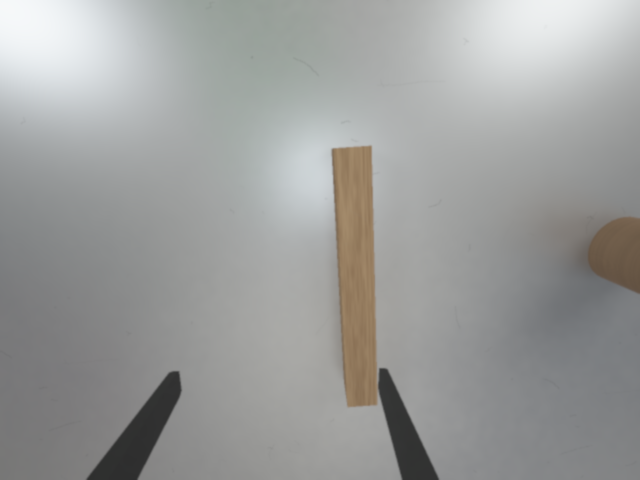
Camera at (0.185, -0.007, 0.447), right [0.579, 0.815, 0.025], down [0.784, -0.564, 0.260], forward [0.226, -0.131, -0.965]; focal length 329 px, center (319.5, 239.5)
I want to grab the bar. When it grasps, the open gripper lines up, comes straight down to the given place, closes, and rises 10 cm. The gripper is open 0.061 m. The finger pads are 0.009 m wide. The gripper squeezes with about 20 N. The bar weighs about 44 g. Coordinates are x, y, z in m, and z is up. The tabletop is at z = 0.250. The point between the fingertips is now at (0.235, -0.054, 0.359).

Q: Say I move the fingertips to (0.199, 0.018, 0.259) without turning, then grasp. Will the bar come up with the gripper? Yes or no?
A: Yes
